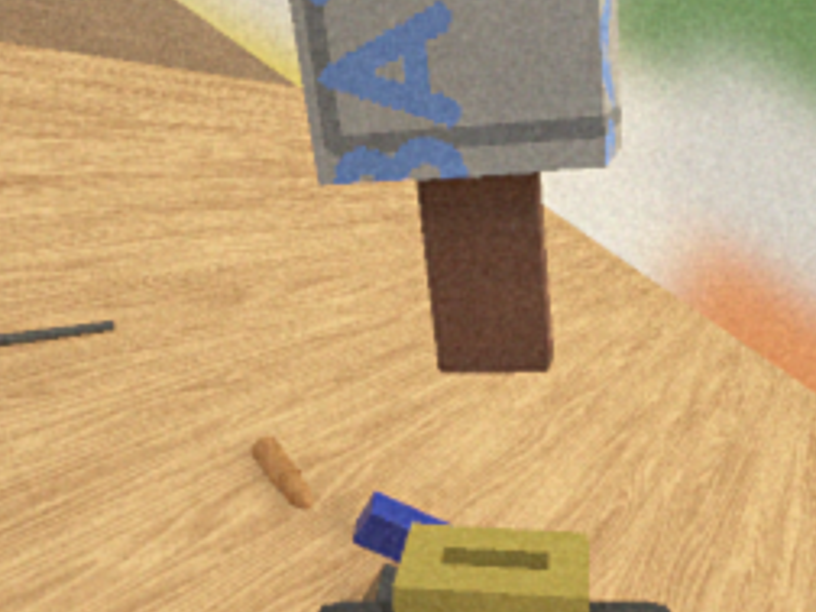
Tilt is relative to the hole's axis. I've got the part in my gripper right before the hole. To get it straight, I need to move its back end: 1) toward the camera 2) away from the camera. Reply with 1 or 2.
1

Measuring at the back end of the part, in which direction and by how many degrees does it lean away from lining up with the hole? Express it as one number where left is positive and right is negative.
+6°

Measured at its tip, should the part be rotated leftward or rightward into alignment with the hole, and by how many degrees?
Leftward, 6°

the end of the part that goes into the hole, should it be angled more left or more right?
left

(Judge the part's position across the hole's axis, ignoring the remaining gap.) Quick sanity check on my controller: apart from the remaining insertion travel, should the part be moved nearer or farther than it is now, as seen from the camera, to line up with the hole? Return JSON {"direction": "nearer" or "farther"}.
{"direction": "nearer"}

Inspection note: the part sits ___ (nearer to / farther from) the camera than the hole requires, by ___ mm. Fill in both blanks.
Farther from, 2.1 mm

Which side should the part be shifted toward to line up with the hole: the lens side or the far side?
the lens side

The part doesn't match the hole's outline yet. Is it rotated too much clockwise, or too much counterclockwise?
It's rotated too much clockwise.

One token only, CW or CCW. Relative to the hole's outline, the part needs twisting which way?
CCW
